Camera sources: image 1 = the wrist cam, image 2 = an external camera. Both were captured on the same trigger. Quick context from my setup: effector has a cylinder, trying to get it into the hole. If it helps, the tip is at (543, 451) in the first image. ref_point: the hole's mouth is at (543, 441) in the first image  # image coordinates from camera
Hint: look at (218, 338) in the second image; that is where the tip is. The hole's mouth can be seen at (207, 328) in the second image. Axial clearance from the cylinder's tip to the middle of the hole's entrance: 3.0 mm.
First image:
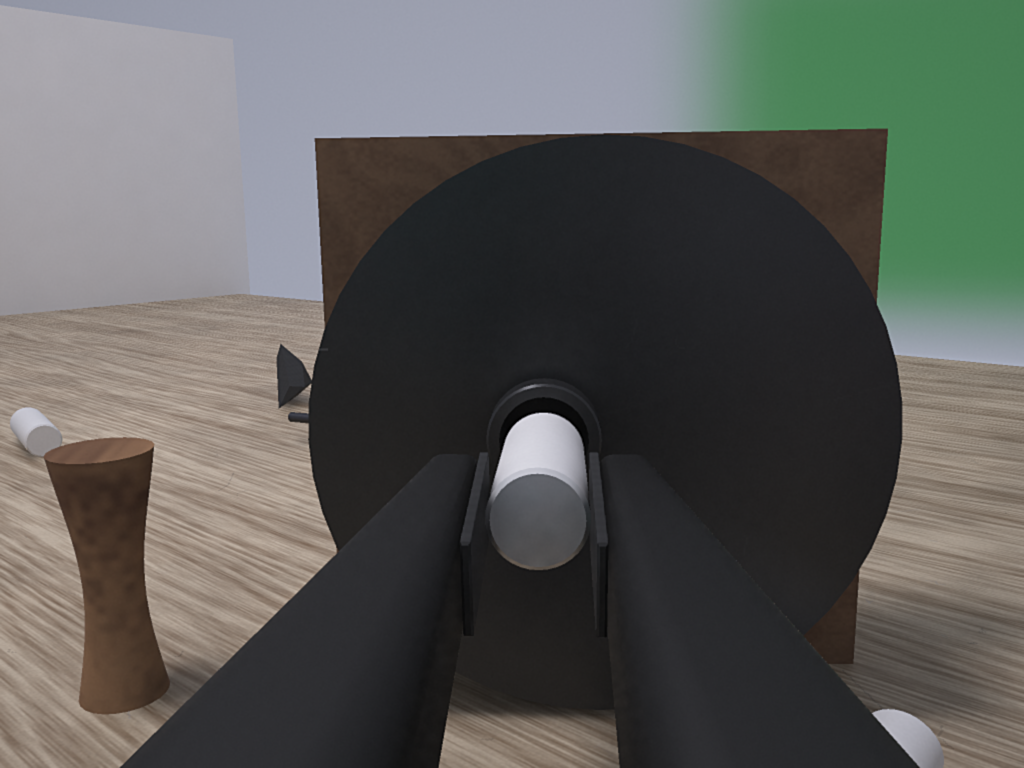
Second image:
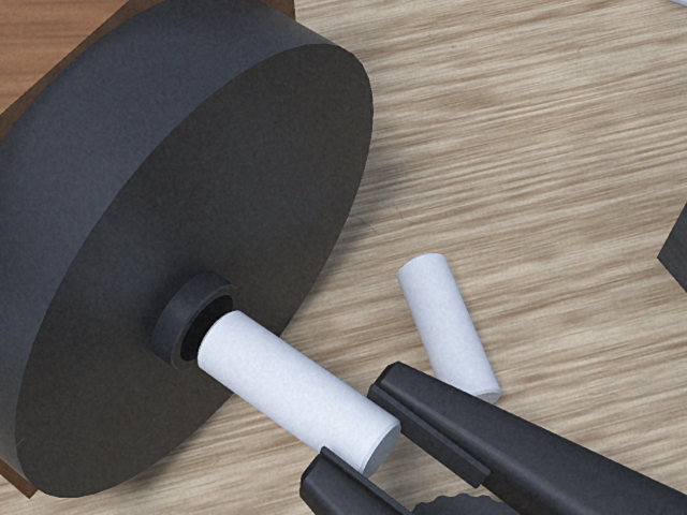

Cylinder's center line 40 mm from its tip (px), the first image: (538, 517)
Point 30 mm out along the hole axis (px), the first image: (540, 492)
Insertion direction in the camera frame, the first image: [0.05, -0.19, 0.98]
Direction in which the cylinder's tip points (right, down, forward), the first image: [0.05, -0.15, 0.99]
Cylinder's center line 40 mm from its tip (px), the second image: (375, 448)
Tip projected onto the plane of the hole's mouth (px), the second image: (207, 330)
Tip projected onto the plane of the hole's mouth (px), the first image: (544, 446)
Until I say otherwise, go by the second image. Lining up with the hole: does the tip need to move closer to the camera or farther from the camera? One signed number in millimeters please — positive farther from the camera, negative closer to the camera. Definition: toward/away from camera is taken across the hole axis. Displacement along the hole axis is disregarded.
-1.1
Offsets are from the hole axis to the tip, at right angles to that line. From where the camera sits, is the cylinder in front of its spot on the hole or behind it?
behind
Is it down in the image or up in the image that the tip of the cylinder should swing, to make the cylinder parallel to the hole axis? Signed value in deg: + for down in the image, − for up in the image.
-1
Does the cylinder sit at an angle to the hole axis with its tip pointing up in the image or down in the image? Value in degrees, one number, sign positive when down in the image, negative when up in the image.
+1
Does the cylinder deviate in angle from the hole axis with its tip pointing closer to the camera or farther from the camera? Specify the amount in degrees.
Farther, 3°
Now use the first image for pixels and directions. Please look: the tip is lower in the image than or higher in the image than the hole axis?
Lower
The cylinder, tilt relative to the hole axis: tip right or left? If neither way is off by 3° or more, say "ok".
ok
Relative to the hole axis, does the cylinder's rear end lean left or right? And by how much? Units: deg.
0°
